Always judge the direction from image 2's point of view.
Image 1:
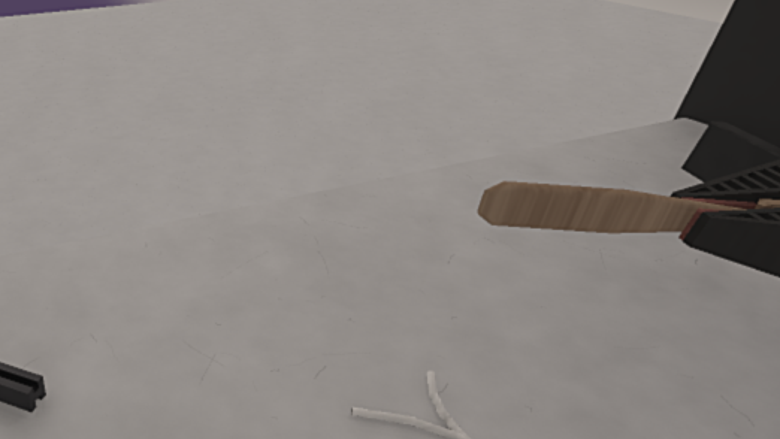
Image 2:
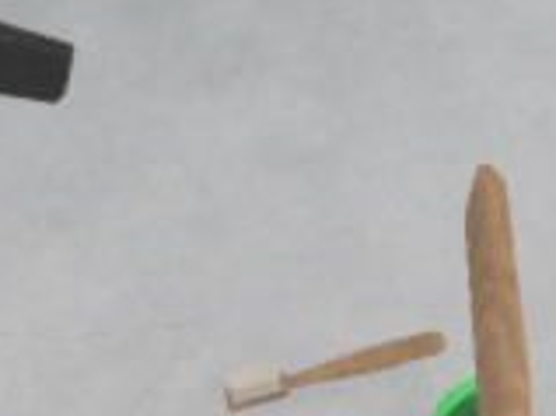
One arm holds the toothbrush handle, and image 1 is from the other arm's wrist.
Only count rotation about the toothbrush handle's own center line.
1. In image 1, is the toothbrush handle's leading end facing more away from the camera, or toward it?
toward
